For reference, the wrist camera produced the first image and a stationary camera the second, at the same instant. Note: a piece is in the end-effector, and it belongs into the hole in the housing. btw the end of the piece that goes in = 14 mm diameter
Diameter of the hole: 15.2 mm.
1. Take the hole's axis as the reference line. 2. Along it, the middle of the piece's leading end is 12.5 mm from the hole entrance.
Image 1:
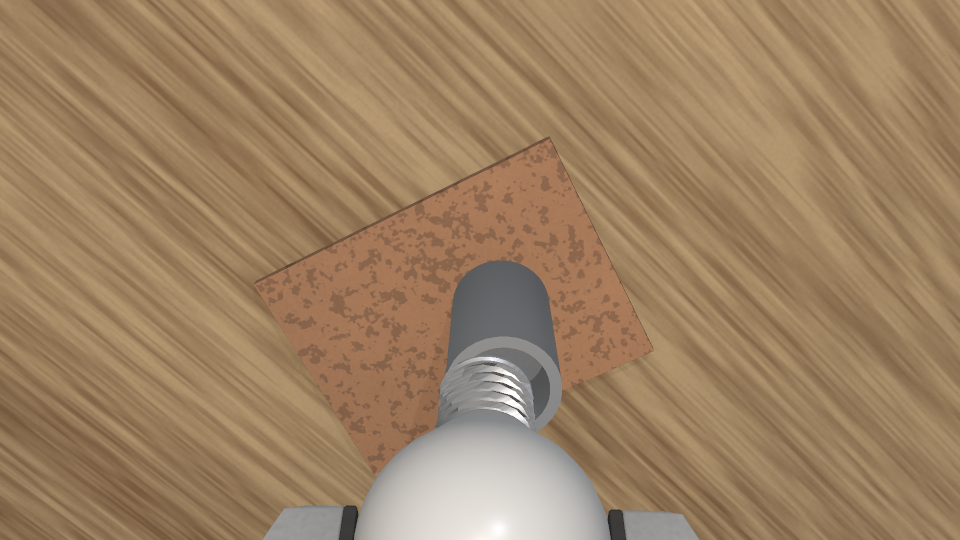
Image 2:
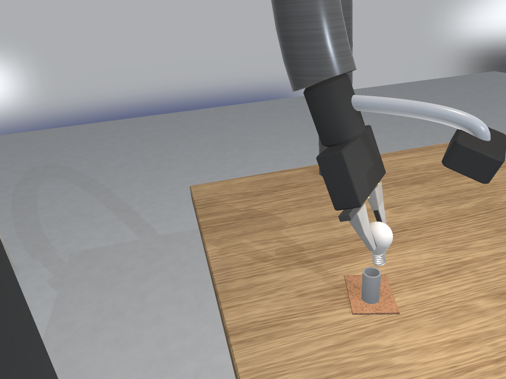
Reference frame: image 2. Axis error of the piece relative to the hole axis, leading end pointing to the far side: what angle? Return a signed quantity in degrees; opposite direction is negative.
-2
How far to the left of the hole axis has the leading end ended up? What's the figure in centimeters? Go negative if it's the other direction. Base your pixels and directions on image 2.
-0.67
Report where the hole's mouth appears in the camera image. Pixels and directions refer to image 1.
[503, 390]
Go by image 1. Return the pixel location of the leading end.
[486, 392]
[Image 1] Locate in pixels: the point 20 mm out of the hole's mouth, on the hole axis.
[505, 457]
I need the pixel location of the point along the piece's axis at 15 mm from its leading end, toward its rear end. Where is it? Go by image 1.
[484, 458]
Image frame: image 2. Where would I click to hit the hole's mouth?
[371, 272]
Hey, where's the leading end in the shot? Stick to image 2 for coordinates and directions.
[379, 262]
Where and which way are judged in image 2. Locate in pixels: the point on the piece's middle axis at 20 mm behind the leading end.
[378, 246]
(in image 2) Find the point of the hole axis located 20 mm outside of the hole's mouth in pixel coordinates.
[372, 256]
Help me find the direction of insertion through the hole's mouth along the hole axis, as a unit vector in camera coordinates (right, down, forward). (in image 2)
[0.07, 0.90, 0.42]
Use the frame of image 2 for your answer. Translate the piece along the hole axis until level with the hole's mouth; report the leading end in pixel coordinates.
[378, 272]
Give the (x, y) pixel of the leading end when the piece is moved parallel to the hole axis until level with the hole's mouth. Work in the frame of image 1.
[486, 355]
